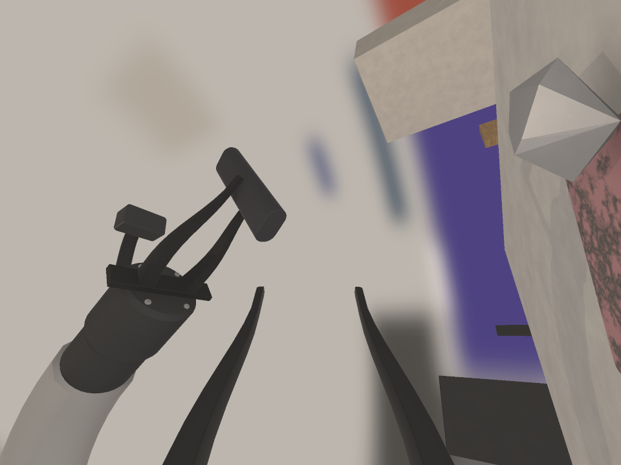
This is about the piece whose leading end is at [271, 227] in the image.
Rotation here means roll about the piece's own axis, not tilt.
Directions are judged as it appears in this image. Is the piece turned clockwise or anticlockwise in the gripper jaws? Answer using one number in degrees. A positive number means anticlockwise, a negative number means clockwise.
13

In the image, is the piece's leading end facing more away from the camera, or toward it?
Toward

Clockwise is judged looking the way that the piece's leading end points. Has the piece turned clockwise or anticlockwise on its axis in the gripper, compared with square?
Clockwise
